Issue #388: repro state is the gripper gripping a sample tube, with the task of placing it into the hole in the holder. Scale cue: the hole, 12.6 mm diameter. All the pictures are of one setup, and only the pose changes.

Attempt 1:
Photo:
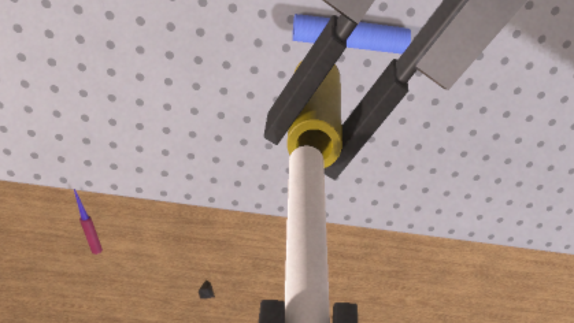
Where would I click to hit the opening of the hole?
(314, 146)

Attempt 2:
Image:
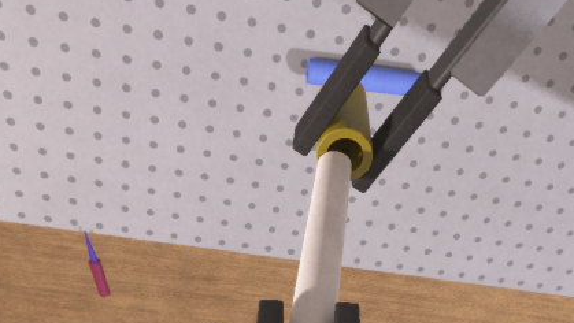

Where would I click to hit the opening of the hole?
(344, 156)
